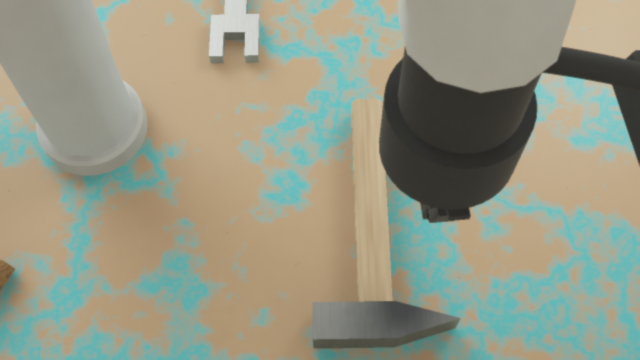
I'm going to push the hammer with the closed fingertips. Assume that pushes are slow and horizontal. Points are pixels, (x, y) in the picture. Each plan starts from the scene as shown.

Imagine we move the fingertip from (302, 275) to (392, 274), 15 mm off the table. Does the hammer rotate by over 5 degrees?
Yes.

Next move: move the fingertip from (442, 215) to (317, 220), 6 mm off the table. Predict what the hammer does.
It slides, and turns counterclockwise by about 40° (seen from above).

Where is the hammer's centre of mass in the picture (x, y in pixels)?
(371, 311)
